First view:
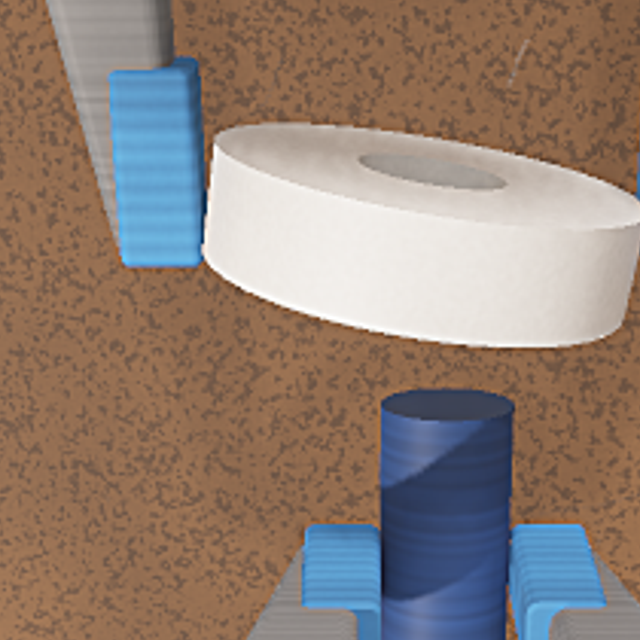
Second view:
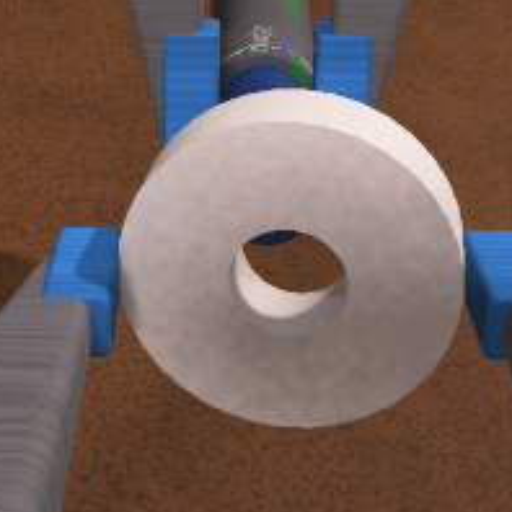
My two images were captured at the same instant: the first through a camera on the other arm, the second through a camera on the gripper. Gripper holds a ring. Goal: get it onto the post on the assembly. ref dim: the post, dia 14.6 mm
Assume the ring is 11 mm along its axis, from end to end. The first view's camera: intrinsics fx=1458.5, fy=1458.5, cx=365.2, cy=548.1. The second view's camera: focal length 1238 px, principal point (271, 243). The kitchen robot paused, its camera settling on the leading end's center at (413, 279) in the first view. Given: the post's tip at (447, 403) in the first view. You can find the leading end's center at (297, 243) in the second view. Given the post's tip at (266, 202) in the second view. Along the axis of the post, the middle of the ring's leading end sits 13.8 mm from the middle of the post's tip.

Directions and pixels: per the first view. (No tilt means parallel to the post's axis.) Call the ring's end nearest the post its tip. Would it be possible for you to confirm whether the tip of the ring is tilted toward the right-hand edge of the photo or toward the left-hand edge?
It is tilted toward the left-hand edge.

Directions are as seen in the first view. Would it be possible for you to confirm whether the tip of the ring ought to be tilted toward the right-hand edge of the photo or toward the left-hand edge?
It ought to be tilted toward the right-hand edge.

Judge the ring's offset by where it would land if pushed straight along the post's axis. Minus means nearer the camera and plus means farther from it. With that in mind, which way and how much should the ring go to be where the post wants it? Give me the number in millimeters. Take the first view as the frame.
+2 mm

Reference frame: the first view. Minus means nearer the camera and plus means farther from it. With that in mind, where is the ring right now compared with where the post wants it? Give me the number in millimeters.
-2 mm

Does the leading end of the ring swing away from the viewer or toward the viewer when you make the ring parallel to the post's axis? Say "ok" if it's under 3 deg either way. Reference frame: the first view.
Toward

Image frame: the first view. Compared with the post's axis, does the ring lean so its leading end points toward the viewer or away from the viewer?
Away
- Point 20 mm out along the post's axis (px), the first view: (451, 217)
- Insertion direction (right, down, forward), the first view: [0.00, 0.94, 0.35]
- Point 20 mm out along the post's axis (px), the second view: (269, 278)
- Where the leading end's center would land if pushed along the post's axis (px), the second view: (294, 193)
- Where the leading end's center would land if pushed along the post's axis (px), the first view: (412, 407)
